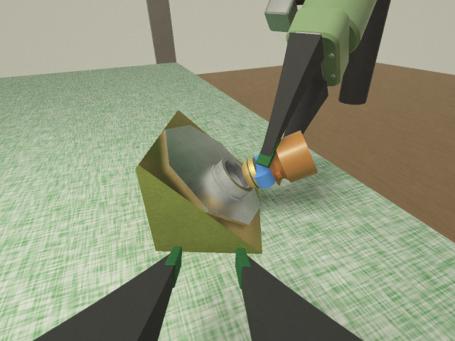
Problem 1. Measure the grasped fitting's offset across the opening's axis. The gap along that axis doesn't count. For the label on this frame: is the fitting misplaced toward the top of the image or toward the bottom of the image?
Bottom
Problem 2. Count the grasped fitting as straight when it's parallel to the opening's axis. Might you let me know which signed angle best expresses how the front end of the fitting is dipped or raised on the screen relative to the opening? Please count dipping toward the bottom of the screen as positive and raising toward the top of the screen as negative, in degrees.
-19°
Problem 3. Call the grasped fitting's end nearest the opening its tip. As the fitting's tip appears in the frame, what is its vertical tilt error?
Tip tilted up
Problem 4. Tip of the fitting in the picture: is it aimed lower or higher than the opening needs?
higher
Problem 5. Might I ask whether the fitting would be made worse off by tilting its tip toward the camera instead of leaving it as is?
Yes
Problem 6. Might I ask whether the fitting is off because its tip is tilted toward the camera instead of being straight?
Yes
